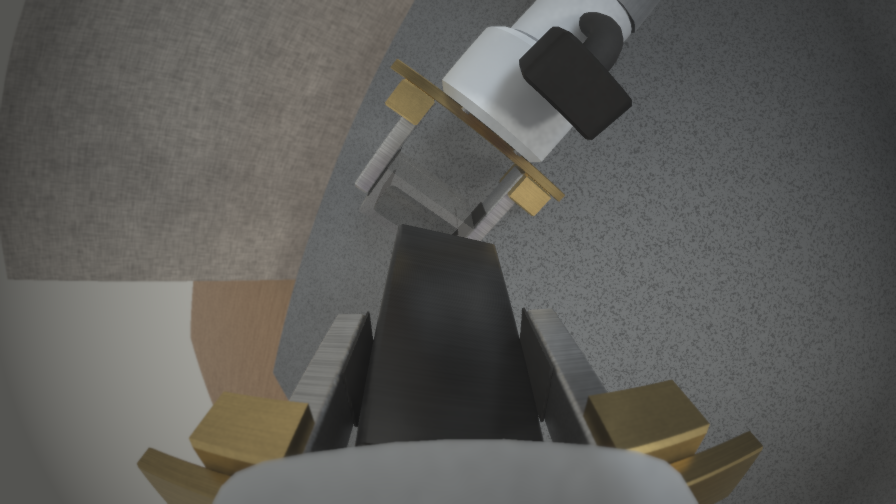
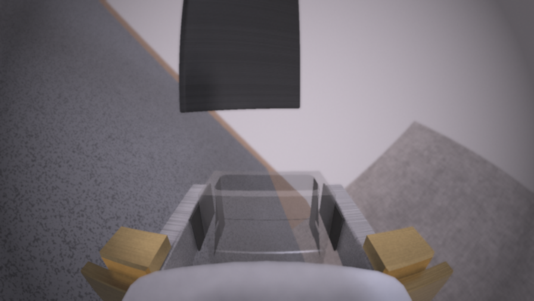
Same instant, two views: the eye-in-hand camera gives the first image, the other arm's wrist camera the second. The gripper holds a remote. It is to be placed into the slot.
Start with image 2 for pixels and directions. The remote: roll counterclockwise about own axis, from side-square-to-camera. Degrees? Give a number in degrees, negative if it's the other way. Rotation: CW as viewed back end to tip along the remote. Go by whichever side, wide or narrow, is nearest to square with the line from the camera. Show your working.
Across its tip, its midline runs from [180, 112] to [291, 107]
Square to the camera, that would run from [182, 111] to [297, 108]
So it's rolled about 16° counterclockwise
Answer: 16
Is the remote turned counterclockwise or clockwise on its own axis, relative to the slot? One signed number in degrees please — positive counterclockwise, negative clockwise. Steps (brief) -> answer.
Across its tip, its midline runs from [180, 112] to [291, 107]
Matched to the slot, that would run from [185, 110] to [299, 108]
So it's rolled about 24° counterclockwise
Answer: 24
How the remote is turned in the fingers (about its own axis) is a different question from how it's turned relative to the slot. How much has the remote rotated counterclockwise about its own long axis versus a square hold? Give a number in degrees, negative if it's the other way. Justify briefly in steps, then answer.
Across its tip, its midline runs from [180, 112] to [291, 107]
Square in the fingers, that would run from [182, 112] to [283, 107]
So it's rolled about 16° clockwise
Answer: -16
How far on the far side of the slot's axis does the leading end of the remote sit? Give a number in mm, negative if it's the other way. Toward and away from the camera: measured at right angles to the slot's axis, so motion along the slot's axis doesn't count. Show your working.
Image 2: tip at [240, 108], slot at [267, 182]
Image 1: tip at [444, 249], slot at [416, 220]
Let g be the gap along the axis, d the offset away from image 2's camera, and s the offset to the right in image 2
s ≈ -10.9 mm
In image 2 it looks 27.6 mm out along the axis: 0.92 g + 0.4 d + 0.02 s = 27.6
In image 1 it looks 11.4 mm out along the axis: 0.44 g + 0.81 d - 0.38 s = 11.4
Solving: g = 34.5 mm, d = -9.8 mm
Answer: -9.8
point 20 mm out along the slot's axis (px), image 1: [414, 237]
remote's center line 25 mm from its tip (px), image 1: [445, 281]
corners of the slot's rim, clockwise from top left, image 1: [390, 182], [461, 231], [440, 254], [371, 209]
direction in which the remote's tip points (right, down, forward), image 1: [-0.02, -0.52, 0.85]
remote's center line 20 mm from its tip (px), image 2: [240, 57]
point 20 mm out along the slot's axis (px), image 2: [267, 140]
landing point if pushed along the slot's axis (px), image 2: [242, 191]
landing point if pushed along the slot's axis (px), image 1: [443, 216]
